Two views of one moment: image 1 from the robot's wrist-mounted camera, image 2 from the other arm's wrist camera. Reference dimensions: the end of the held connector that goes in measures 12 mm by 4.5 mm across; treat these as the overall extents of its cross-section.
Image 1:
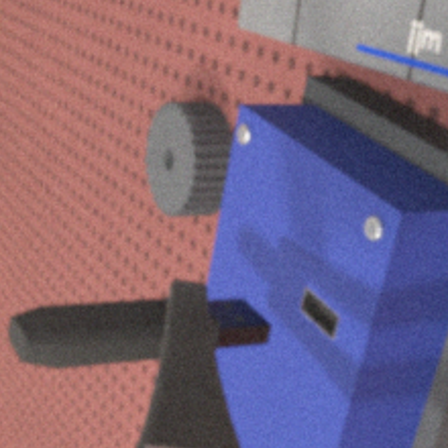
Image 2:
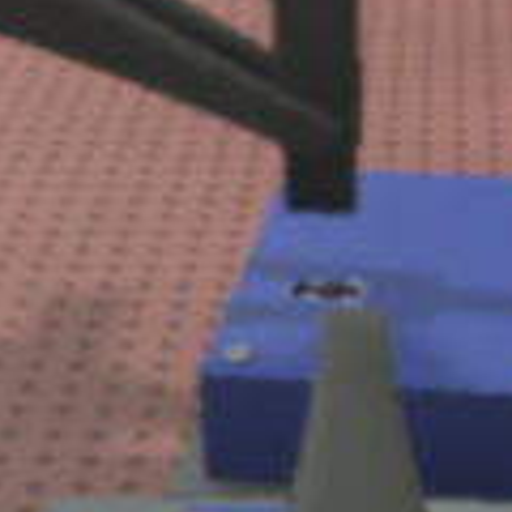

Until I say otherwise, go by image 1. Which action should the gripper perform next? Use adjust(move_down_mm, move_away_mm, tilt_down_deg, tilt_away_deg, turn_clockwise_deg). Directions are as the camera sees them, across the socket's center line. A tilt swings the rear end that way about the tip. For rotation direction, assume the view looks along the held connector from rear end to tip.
adjust(-0.2, 0.2, 1, 1, 1)

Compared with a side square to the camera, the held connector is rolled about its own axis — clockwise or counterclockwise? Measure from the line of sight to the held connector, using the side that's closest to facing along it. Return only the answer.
clockwise
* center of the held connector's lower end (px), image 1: (255, 320)
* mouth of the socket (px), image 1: (319, 313)
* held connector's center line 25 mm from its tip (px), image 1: (144, 329)
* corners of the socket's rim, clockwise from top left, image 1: (306, 288), (339, 317), (333, 339), (301, 309)
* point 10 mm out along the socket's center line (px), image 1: (279, 317)
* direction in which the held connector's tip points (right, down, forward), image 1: [0.90, -0.05, 0.44]
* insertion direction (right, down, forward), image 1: [0.90, -0.07, 0.43]
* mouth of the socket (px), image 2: (325, 290)
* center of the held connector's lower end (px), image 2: (321, 209)
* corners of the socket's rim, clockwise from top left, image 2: (292, 282), (363, 285), (359, 300), (287, 295)
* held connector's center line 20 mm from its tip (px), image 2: (318, 99)
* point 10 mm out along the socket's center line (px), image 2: (324, 239)
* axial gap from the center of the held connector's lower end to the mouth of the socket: 15.7 mm
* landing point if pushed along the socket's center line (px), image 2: (324, 290)
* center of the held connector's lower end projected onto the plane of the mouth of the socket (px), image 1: (320, 314)

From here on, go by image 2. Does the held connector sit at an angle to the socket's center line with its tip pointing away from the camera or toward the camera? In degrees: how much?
1° away

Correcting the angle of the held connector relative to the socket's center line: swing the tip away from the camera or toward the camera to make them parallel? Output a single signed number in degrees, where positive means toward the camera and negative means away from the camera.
1
